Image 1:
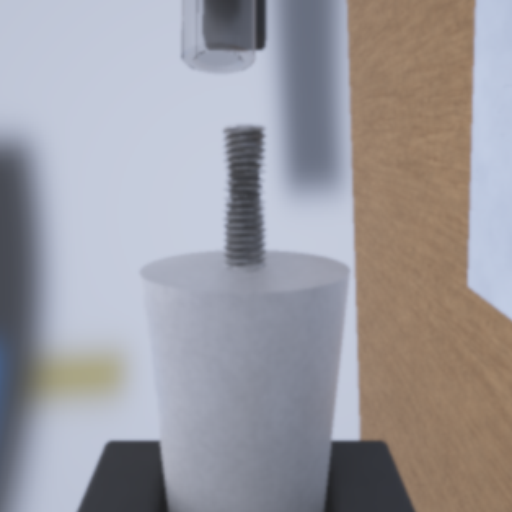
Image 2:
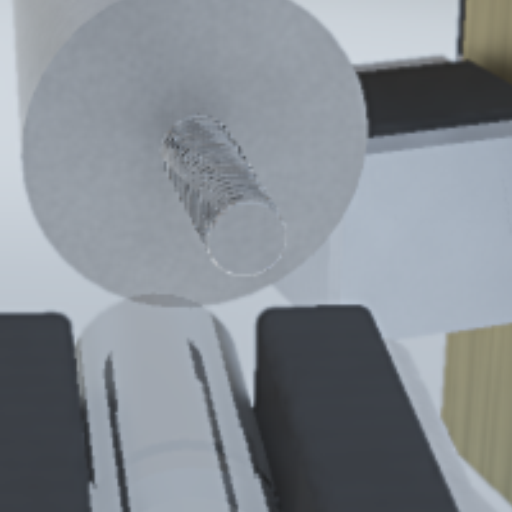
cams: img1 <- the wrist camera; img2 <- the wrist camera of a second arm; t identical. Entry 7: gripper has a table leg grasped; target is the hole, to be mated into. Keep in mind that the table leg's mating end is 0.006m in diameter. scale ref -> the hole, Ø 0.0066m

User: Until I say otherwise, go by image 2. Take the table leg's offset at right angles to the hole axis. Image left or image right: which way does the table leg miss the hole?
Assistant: Image right
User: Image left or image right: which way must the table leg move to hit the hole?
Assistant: Image left
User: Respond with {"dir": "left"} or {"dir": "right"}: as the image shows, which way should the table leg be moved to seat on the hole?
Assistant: {"dir": "left"}
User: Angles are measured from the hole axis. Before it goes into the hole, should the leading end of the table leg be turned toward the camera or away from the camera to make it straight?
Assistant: toward
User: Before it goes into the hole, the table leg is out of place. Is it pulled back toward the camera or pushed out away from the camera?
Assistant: Pulled back
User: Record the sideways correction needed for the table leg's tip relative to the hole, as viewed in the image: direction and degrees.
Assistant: Left, 5°
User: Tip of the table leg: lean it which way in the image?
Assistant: Left
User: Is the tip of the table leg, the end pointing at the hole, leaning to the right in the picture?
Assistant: Yes
